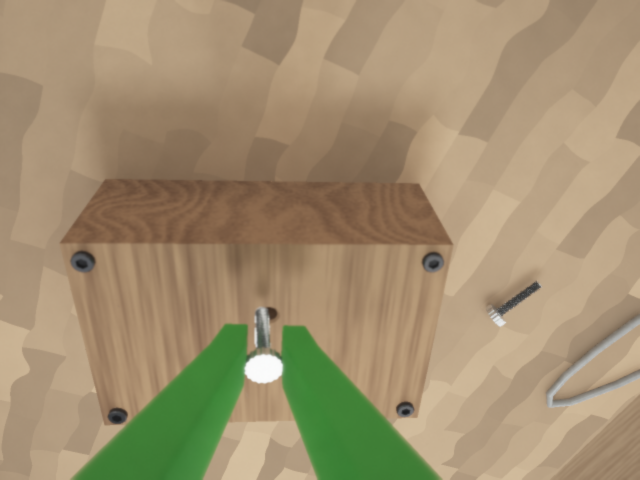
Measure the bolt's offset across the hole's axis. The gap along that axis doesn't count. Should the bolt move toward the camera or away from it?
away

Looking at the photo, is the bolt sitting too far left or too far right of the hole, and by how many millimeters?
Too far left, 2.3 mm

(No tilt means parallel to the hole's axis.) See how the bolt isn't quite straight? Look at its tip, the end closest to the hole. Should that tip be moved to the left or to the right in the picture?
Right

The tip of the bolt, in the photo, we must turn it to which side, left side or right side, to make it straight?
right
